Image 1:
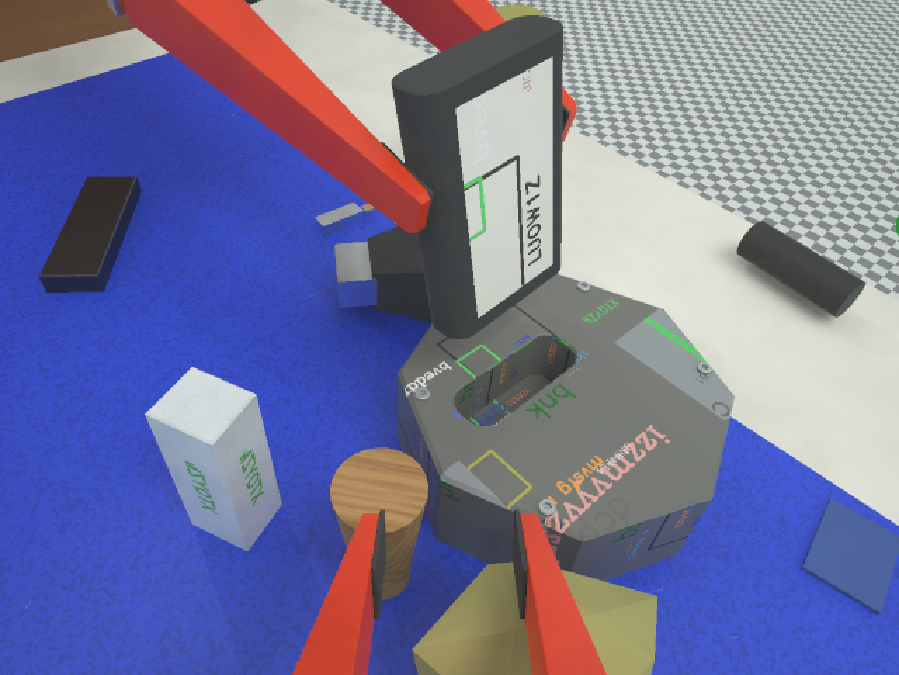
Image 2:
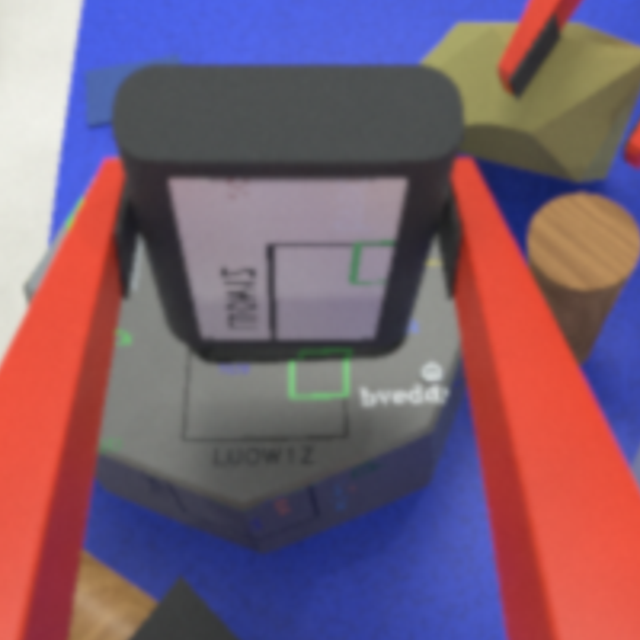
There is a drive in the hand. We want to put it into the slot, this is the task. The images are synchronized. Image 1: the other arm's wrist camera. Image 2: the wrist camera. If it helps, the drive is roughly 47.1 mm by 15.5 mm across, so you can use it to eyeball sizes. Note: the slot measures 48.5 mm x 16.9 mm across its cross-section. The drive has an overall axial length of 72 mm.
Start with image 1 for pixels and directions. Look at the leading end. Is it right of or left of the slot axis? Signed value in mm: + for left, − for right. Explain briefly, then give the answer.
Leading end at x=498, y=292, slot at x=517, y=376
Gap along the axis ≈ 29.3 mm
Pushed straight in, it lands at x=489, y=357
Its miss has a component of 30.8 px left
Scale that way ≈ 3.05 px/mm
Offset = 30.8 / 3.05 = 10.1 mm
Answer: 10.1
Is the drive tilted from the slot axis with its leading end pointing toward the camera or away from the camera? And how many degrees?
0°
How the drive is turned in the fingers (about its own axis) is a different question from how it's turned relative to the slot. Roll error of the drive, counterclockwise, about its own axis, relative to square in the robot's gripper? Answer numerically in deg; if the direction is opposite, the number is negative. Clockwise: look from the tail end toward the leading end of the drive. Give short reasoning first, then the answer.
Across its leading end, its midline runs from x=441, y=333 to x=550, y=254
Square in the fingers, that would run from x=441, y=333 to x=550, y=254
So it's rolled about 0°
Answer: 0
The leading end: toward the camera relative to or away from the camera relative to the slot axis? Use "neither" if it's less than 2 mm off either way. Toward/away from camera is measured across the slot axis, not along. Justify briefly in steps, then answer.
Image 1: leading end at x=498, y=292, slot at x=517, y=376
Image 2: leading end at x=287, y=310, slot at x=296, y=327
Let g be the gap along the axis, d the offset away from image 1's camera, and s the offset to the right in image 1
s ≈ -10.1 mm
In image 1 it looks 23.9 mm out along the axis: 0.66 g + 0.75 d + 0.03 s = 23.9
In image 2 it looks 3.6 mm out along the axis: 0.48 g - 0.4 d + 0.78 s = 3.6
Solving: g = 29.3 mm, d = 6.5 mm
Answer: Away
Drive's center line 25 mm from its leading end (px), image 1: x=493, y=223
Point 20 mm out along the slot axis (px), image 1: x=525, y=333
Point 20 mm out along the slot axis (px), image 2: x=288, y=282
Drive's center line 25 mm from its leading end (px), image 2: x=287, y=258
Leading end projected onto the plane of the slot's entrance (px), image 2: x=301, y=374
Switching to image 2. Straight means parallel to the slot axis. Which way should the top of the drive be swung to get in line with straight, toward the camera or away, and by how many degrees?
Away from the camera, 9°
